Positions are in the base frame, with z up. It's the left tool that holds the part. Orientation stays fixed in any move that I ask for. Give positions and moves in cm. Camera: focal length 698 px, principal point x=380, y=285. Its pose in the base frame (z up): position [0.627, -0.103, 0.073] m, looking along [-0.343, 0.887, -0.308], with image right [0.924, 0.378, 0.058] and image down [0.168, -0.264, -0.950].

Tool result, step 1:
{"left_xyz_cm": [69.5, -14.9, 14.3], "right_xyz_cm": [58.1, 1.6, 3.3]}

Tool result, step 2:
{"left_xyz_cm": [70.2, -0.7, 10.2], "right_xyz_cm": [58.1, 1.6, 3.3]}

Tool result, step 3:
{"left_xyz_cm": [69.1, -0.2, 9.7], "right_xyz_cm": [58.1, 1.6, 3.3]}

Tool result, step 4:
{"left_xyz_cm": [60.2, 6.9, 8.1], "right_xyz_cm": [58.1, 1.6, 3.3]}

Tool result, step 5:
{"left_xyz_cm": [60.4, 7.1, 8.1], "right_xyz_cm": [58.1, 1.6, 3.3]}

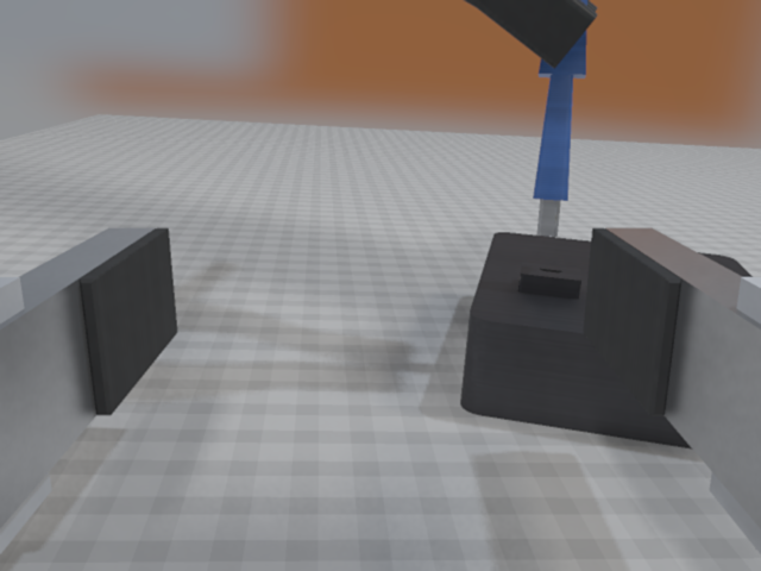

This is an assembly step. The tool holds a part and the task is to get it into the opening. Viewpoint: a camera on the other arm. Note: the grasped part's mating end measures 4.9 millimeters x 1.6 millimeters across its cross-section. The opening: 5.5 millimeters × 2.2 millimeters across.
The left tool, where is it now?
[60.4, 7.1, 8.1]
